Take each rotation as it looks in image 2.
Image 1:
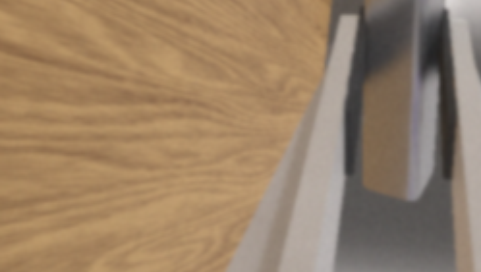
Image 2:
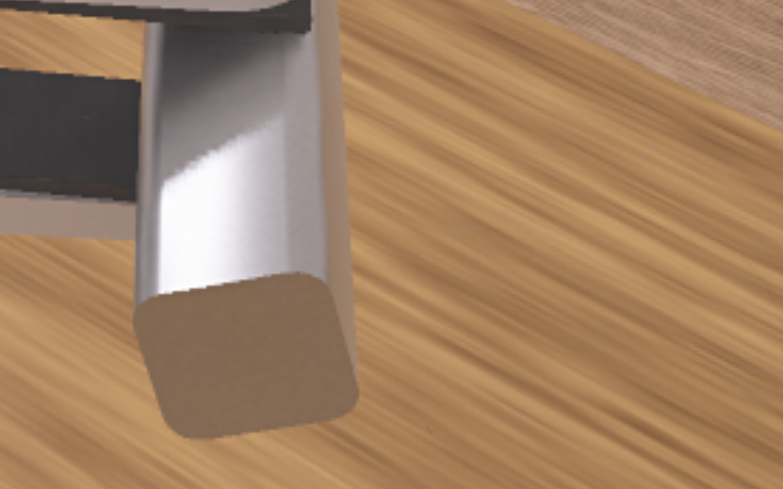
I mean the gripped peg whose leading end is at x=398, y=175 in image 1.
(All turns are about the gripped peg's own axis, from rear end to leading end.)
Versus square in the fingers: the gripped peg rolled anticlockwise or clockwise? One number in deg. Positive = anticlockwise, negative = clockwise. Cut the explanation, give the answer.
20
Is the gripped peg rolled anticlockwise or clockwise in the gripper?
Anticlockwise
